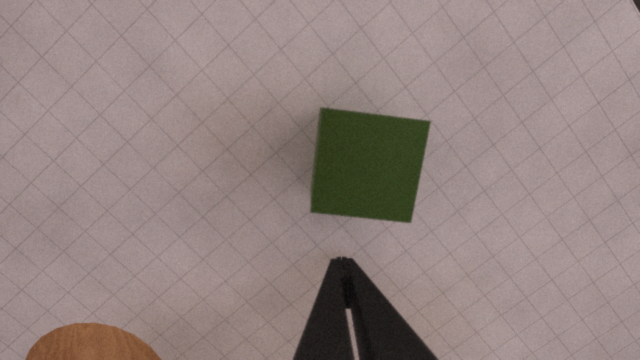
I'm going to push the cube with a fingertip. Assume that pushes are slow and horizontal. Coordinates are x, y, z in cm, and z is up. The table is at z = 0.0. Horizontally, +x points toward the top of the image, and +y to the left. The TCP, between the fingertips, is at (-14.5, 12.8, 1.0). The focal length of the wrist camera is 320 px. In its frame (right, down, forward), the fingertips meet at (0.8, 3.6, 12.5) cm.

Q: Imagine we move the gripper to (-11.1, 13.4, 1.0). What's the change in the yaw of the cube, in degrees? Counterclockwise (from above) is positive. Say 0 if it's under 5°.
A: -9
